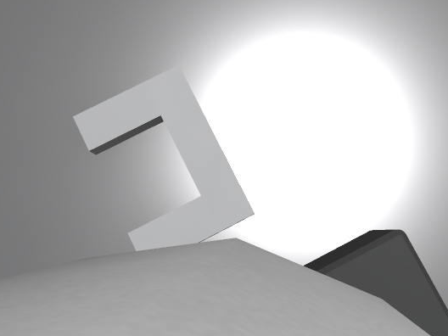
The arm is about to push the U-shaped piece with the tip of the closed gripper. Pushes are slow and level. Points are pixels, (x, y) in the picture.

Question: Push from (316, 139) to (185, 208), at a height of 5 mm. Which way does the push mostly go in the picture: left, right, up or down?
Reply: left

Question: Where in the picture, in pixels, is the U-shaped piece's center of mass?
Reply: (173, 161)

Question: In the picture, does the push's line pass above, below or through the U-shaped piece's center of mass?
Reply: Below it

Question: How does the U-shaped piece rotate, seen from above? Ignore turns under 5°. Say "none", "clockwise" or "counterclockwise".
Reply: clockwise
